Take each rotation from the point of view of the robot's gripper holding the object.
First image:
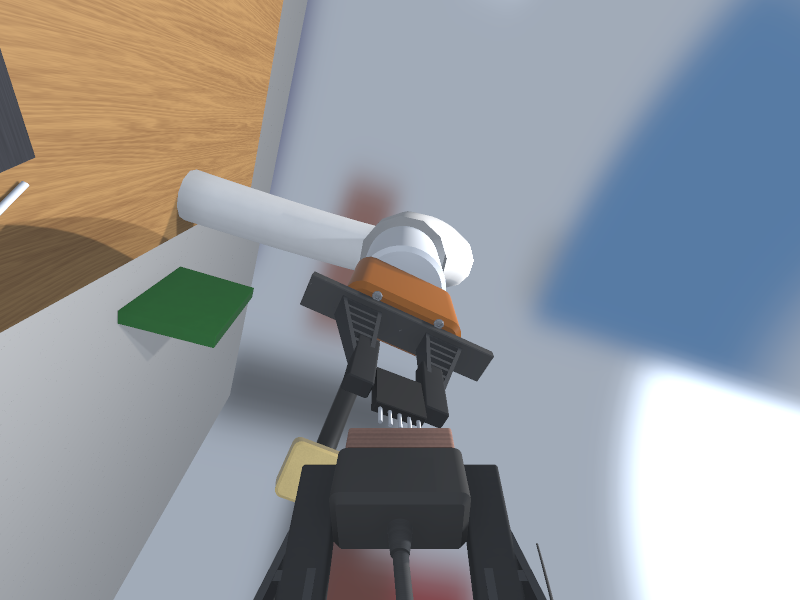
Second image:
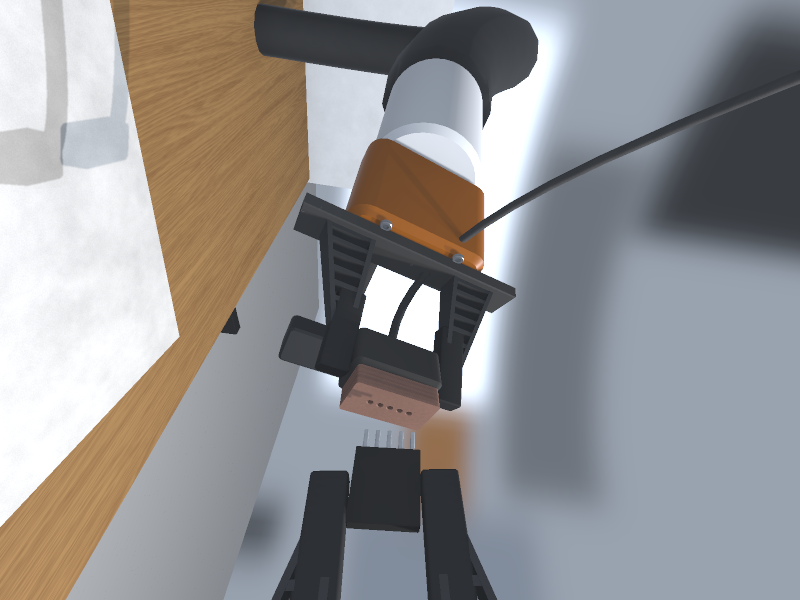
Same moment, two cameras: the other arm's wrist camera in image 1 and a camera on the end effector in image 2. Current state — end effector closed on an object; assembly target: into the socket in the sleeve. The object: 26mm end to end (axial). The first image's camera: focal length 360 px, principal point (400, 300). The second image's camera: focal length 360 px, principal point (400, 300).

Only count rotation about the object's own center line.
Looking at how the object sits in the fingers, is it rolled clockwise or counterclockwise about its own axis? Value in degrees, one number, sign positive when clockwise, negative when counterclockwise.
0
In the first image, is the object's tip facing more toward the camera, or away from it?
Toward
